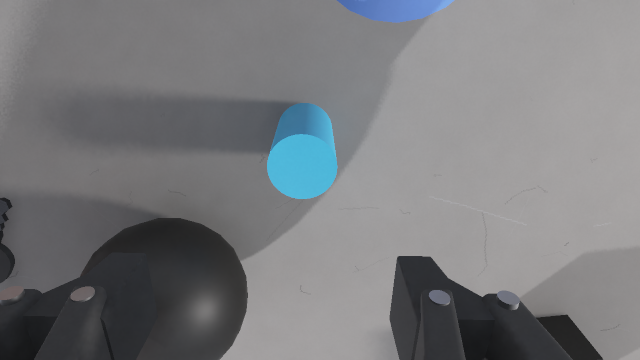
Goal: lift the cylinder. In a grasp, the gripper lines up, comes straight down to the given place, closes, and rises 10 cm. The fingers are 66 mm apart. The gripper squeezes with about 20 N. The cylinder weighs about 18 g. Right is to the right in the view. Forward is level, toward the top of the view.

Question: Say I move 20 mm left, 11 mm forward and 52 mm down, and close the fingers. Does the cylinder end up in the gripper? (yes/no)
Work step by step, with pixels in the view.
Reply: Open fingertips: (145, 174) and (318, 177)
Their height above the table: 31 mm
Way in: a finger hits the cylinder at (319, 194).
Answer: no
